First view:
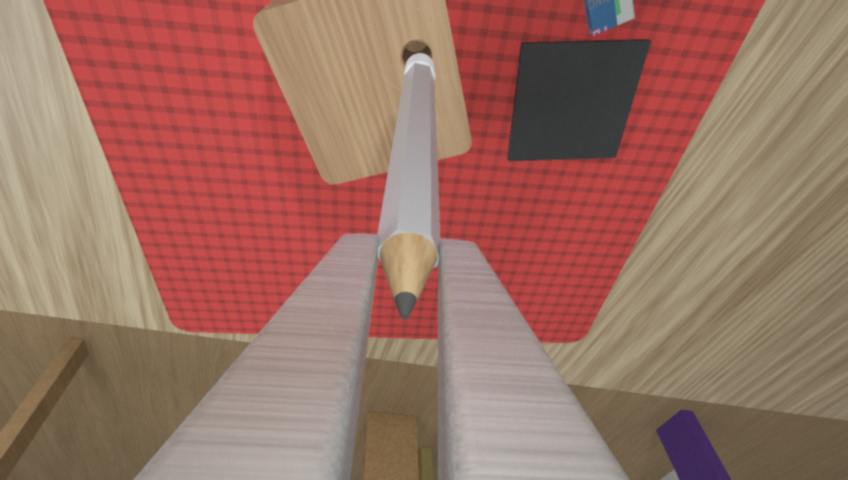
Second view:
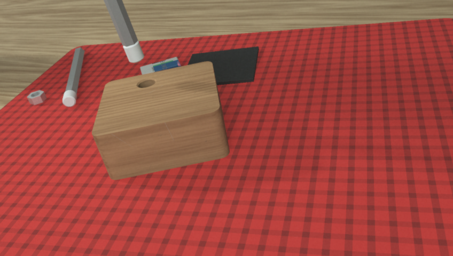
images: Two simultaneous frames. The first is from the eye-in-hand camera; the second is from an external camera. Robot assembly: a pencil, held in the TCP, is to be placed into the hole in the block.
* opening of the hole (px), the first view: (417, 57)
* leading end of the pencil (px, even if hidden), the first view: (420, 68)
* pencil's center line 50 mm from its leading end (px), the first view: (417, 116)
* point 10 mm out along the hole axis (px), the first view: (418, 66)
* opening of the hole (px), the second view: (146, 82)
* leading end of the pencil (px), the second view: (137, 59)
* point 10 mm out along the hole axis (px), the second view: (142, 69)
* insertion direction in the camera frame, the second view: [0.18, 0.82, 0.54]
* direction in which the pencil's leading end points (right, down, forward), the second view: [0.24, 0.78, 0.57]
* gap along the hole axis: 18 mm
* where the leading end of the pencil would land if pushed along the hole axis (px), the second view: (144, 82)
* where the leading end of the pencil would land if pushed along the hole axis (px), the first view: (418, 53)
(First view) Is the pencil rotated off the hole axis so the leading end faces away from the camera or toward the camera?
away
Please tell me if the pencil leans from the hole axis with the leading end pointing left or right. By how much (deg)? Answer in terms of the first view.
right, 3°
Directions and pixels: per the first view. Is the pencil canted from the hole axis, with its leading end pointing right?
yes
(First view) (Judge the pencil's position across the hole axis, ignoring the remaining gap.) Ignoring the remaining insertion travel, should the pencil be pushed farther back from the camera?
Yes.
